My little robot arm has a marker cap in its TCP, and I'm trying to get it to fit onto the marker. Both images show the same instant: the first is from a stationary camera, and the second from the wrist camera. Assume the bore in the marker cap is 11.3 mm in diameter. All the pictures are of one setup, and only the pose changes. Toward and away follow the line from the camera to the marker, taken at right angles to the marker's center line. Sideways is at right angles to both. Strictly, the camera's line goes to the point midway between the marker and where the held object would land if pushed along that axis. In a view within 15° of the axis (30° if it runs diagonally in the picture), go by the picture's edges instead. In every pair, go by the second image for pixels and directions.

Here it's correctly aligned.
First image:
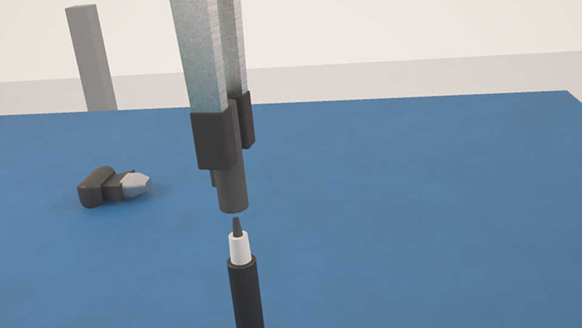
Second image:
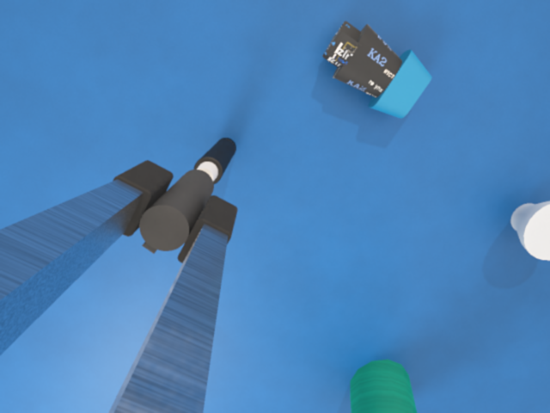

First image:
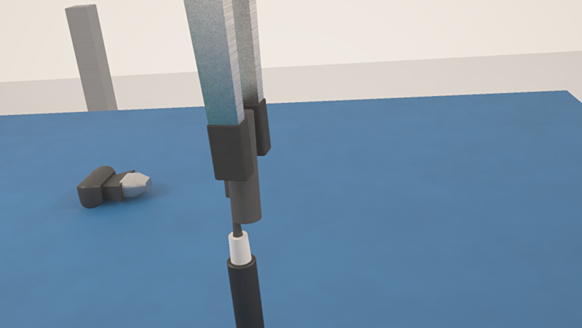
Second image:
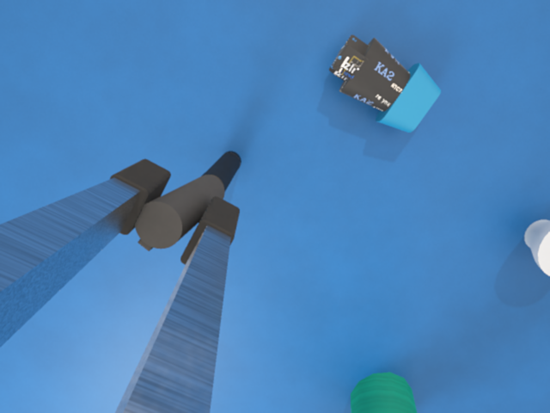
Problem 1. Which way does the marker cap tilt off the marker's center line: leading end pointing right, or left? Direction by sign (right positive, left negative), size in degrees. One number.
+5
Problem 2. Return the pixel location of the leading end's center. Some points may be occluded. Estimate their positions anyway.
(208, 191)
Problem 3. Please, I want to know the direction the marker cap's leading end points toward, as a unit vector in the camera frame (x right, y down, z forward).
[0.10, -0.23, 0.97]

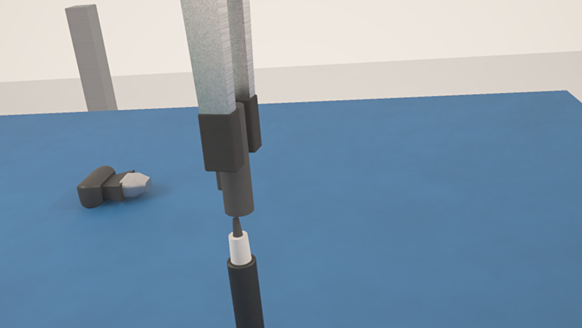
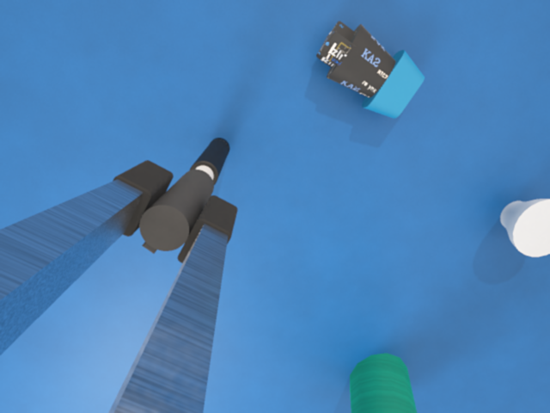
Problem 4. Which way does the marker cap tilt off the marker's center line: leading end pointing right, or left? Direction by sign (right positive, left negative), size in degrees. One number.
+2
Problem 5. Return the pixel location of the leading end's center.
(197, 185)
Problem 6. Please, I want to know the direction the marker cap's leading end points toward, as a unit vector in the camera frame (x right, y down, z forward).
[-0.03, -0.30, 0.95]

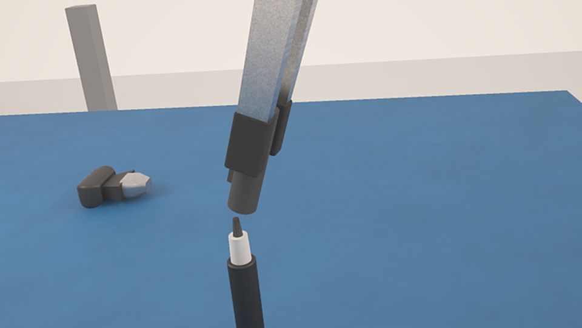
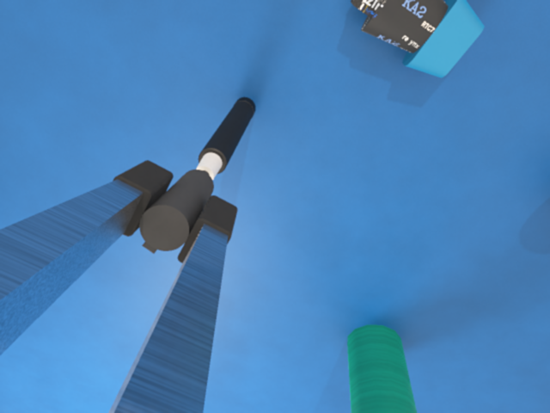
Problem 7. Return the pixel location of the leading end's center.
(197, 185)
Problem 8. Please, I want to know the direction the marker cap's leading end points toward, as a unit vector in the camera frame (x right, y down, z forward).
[-0.03, -0.30, 0.95]
